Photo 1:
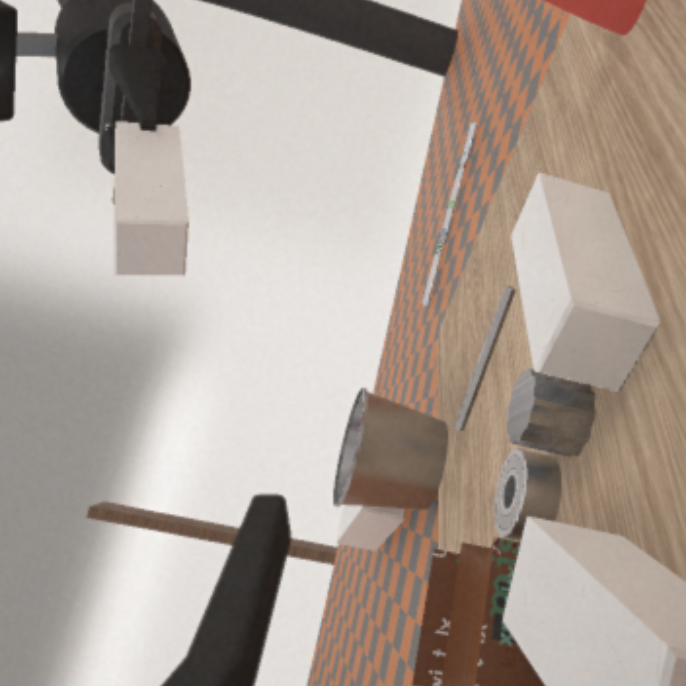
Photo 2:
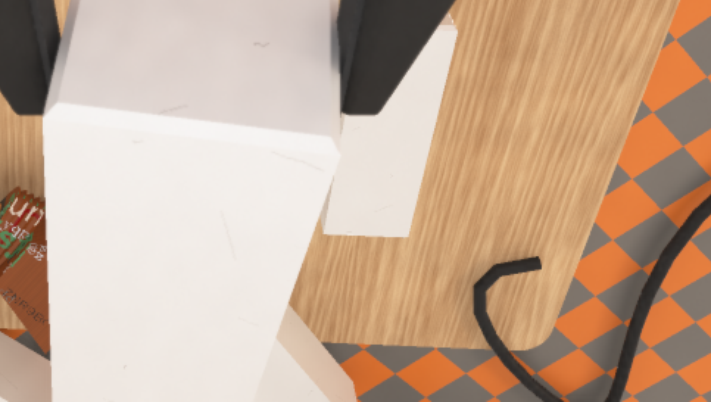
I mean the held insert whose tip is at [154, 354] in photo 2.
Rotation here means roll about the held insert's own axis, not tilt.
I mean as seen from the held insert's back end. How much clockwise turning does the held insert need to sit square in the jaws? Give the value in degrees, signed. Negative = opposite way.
-5

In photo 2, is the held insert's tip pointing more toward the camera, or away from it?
away

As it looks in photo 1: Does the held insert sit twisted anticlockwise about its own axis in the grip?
yes

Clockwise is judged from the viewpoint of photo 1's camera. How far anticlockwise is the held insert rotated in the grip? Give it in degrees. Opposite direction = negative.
5

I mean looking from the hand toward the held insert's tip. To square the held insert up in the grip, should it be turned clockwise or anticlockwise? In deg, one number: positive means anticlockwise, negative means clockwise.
5
